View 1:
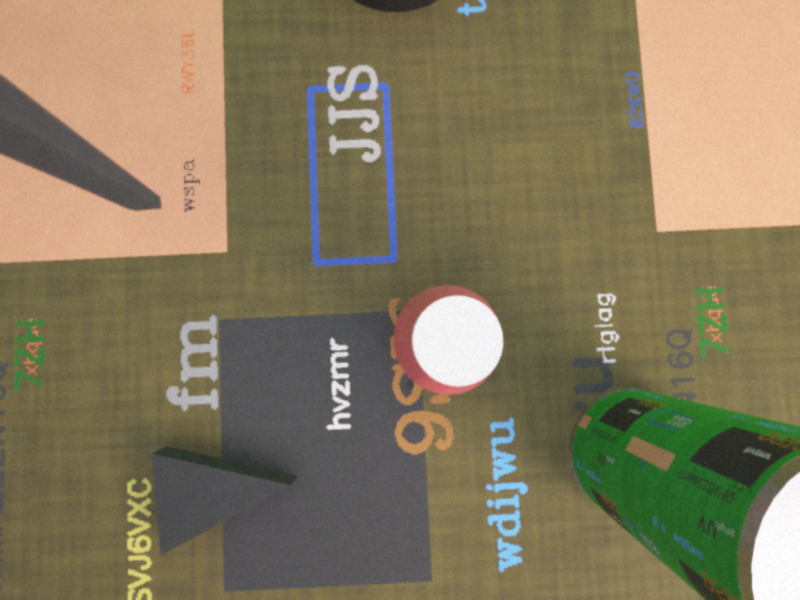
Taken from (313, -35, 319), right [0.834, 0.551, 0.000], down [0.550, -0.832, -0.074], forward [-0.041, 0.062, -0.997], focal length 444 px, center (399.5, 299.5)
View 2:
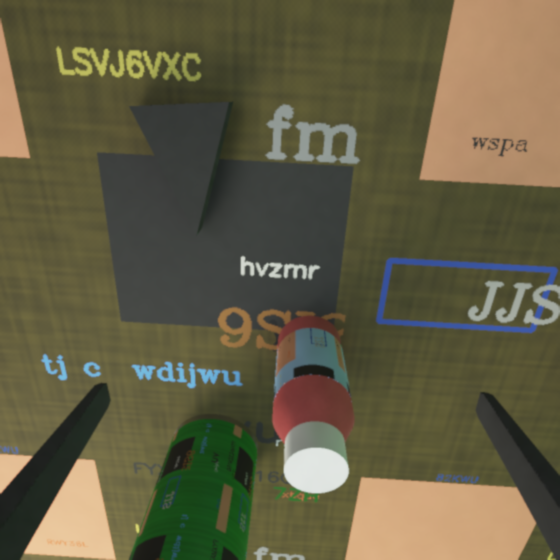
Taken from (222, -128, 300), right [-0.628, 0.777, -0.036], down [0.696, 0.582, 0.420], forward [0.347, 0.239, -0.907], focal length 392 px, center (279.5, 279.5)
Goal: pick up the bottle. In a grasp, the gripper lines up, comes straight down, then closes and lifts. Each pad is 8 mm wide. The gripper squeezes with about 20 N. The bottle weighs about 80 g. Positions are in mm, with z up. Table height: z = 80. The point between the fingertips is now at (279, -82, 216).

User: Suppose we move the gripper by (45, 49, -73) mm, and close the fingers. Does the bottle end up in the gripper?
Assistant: Yes.
